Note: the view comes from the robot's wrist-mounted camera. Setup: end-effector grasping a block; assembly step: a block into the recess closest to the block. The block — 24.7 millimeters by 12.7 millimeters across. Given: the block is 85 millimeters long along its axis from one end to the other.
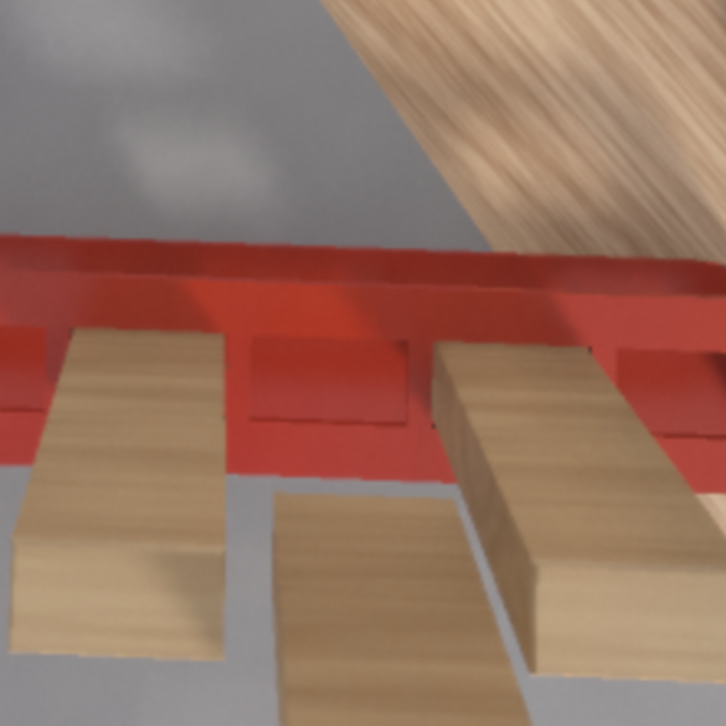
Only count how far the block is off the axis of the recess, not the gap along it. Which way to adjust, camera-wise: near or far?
Near.

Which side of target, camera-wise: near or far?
Far.

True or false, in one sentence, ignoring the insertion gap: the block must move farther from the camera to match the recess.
False, it must not move farther from the camera.
